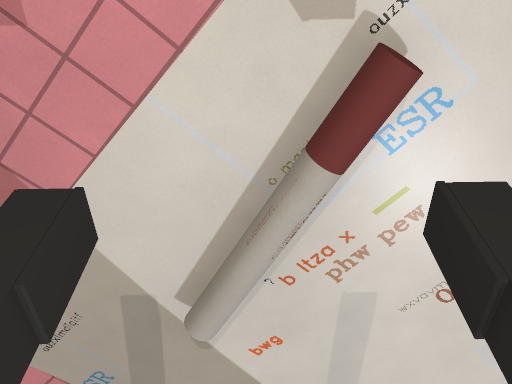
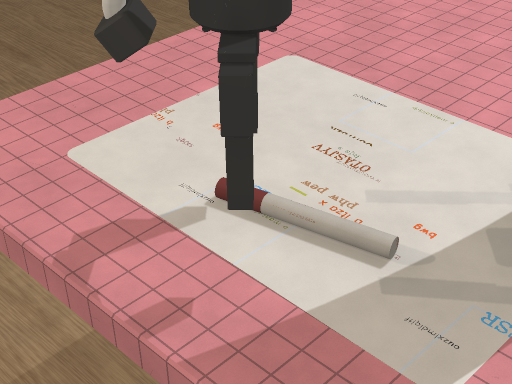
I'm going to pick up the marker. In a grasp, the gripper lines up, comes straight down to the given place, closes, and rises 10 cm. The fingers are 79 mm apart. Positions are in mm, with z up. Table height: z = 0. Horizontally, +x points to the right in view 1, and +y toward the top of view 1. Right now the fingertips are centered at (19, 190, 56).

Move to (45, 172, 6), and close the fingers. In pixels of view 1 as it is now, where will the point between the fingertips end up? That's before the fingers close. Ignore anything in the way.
(331, 166)

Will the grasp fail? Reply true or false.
false
